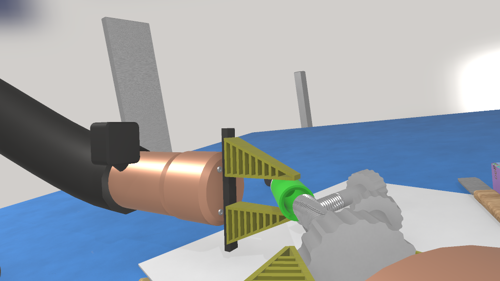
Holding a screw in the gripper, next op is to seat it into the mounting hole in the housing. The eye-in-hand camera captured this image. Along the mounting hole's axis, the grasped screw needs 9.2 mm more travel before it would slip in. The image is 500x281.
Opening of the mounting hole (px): [297, 203]
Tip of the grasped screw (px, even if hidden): [304, 206]
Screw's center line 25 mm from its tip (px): [313, 217]
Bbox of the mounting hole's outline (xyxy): [284, 190, 310, 215]
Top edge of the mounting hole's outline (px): [297, 190]
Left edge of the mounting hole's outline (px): [284, 203]
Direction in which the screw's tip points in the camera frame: [-0.02, -0.03, 1.00]
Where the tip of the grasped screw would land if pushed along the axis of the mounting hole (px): [302, 202]
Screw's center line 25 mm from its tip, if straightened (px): [313, 217]
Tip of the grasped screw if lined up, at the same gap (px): [299, 206]

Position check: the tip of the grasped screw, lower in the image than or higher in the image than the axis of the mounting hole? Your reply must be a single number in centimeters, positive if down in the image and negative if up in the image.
-0.03

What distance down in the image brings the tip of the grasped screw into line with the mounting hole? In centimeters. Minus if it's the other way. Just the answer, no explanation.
0.03

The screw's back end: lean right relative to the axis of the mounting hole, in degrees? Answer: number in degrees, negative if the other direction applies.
0
